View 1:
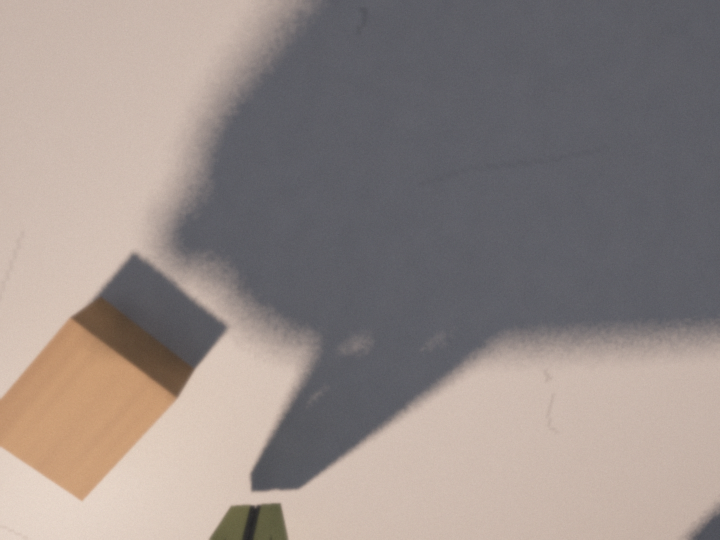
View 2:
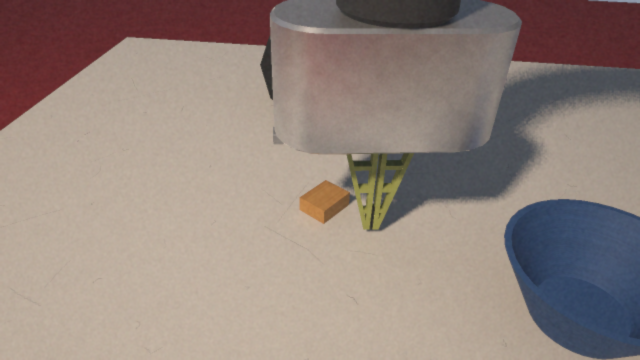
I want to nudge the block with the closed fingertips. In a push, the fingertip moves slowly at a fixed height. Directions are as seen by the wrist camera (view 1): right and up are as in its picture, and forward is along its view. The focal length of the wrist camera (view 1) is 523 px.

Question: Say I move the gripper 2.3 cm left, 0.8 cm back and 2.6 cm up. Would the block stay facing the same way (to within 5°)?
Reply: No
